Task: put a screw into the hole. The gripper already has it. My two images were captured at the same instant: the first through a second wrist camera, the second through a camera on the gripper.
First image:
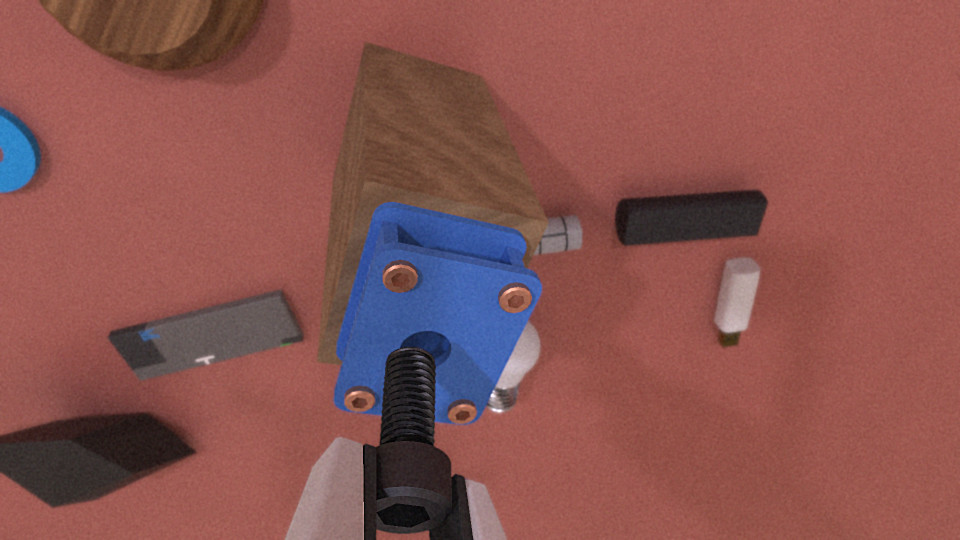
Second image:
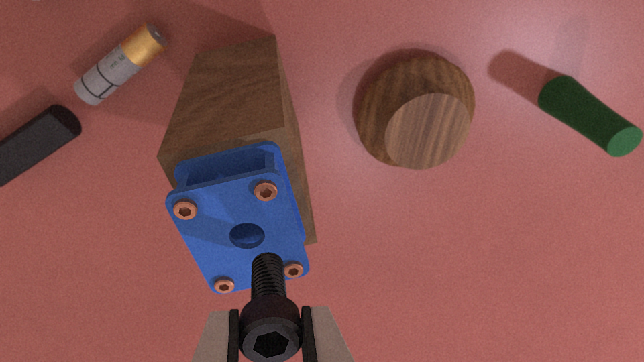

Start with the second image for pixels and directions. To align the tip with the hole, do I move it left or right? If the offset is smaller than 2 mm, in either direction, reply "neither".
Left
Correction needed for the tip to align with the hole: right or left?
Left
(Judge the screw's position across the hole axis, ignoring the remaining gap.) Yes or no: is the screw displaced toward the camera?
No
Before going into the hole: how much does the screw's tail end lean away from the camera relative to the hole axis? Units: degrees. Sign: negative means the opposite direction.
-10
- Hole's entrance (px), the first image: (425,350)
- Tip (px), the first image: (410,361)
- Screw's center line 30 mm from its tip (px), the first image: (404,508)
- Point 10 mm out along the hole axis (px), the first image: (429,384)
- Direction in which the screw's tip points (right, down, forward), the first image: [-0.03, -0.69, 0.72]
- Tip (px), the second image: (267,264)
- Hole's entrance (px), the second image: (247,236)
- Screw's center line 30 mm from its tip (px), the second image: (270,341)
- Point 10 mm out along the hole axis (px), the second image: (246,259)
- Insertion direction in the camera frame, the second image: [-0.11, -0.58, 0.81]
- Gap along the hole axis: 9.3 mm
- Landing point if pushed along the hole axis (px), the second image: (267,243)
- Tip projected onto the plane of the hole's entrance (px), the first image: (408,329)
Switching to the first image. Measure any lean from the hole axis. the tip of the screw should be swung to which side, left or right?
left
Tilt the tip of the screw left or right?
Left
